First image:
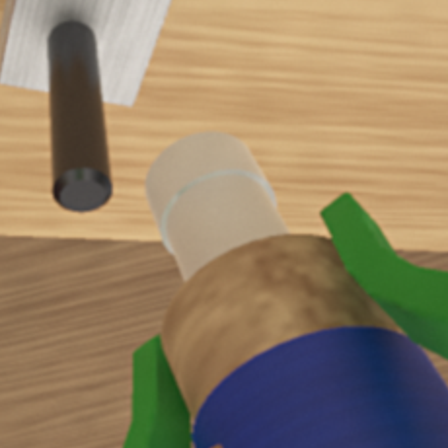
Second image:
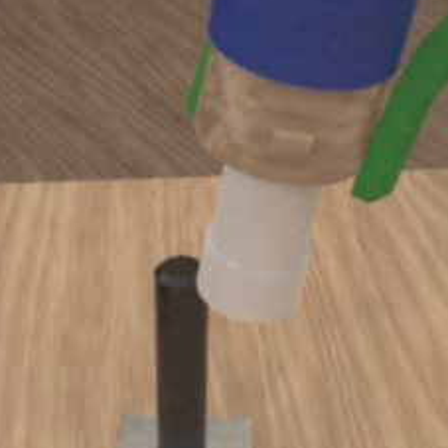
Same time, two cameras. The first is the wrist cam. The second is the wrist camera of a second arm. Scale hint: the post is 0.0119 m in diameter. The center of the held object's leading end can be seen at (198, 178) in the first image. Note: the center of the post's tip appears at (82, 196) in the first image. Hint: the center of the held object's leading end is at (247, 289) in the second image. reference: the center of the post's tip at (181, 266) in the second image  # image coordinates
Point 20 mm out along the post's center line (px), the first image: (88, 276)
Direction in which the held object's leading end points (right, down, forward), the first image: [-0.16, -0.65, 0.74]
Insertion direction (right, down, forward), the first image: [-0.05, -0.74, 0.67]
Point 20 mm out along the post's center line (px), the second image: (181, 180)
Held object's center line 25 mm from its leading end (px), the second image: (272, 180)
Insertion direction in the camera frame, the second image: [0.01, 0.83, 0.56]
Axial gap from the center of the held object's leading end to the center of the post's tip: 6.1 mm
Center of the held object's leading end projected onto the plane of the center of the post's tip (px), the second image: (246, 316)
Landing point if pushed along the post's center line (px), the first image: (193, 155)
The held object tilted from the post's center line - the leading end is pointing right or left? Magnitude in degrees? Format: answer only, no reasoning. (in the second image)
8° left
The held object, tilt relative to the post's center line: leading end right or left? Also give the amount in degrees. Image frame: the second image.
8° left
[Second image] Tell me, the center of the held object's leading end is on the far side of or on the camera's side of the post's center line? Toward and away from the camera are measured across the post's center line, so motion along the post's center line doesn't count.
Camera's side
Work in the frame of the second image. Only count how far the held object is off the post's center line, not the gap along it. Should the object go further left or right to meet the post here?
left
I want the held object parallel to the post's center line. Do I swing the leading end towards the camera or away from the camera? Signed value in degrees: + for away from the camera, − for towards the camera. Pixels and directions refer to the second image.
-5
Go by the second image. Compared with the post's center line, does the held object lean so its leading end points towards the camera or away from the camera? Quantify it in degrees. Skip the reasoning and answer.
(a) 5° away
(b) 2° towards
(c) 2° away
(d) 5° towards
a
